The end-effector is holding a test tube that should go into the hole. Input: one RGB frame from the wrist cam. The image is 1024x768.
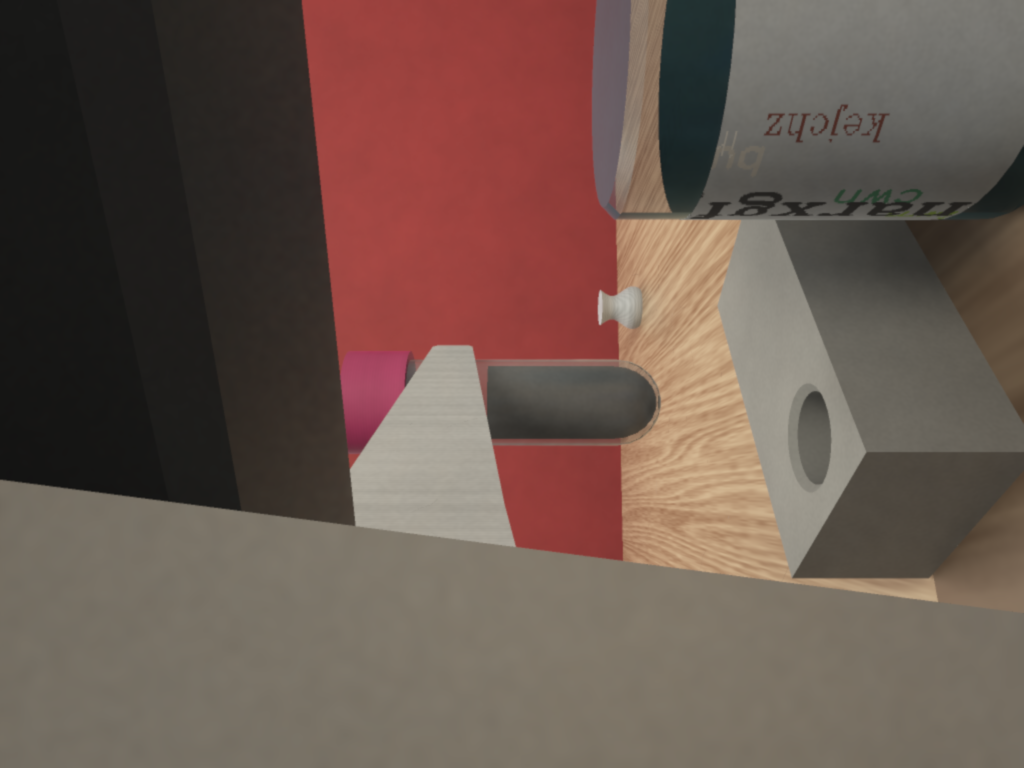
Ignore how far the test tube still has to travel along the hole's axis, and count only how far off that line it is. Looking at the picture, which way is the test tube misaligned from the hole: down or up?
Up

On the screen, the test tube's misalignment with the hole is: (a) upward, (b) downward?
(a) upward

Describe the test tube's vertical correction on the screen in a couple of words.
Move it down

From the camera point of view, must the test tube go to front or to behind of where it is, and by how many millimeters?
To front, 3 mm
